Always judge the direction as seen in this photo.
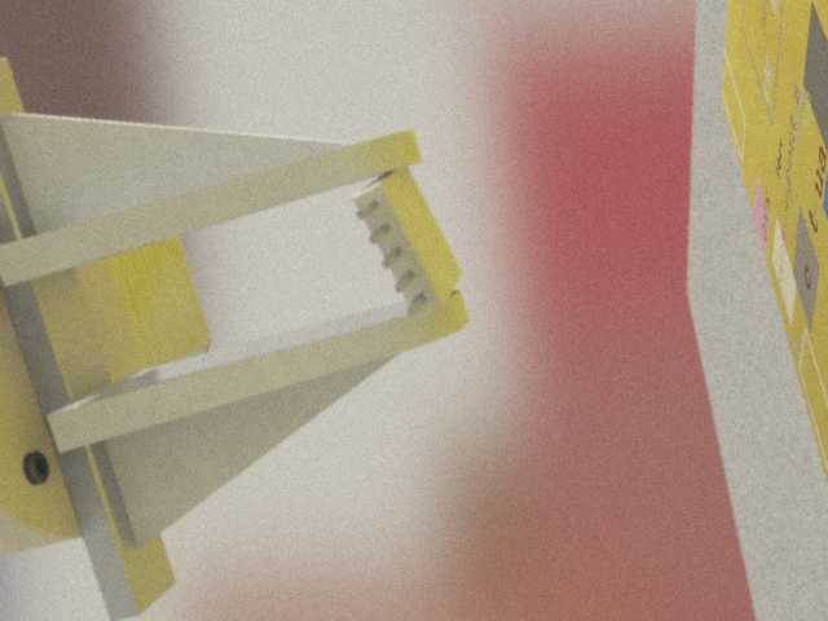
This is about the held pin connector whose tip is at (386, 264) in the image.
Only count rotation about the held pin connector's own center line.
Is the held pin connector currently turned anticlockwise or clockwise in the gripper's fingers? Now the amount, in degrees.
10° anticlockwise

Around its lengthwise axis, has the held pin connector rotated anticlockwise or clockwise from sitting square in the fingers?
Anticlockwise
